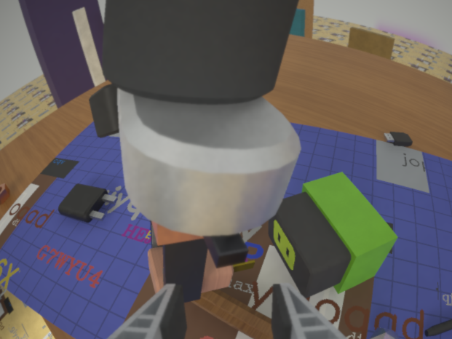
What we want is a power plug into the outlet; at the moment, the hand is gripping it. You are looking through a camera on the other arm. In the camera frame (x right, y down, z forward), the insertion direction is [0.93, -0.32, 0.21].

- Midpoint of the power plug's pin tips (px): (250, 256)
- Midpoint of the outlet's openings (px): (283, 245)
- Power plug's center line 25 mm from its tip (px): (212, 263)
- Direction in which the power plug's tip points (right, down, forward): [0.89, -0.14, 0.43]
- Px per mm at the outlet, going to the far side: 0.4
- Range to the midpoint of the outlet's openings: 18.9 cm
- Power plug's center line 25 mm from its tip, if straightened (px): (212, 269)
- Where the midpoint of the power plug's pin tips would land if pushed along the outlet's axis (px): (283, 244)
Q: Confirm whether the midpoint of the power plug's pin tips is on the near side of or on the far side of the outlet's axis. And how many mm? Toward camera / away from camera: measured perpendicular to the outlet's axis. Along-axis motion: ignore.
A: Hard to tell from this view: probably between 10.0 mm to the near side and 0.0 mm. I'd look again from closer, or from another side.
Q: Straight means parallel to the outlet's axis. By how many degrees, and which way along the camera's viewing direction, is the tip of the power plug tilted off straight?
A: 14.7° away from the camera
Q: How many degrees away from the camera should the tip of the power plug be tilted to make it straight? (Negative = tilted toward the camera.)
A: -14.7°
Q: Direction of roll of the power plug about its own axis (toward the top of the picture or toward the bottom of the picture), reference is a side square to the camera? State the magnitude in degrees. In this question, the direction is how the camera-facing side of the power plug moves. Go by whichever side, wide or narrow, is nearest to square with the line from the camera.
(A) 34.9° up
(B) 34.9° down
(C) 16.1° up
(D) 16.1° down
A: A
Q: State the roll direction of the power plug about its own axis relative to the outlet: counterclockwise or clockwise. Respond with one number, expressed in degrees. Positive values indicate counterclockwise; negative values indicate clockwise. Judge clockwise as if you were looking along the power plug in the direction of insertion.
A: 1.3
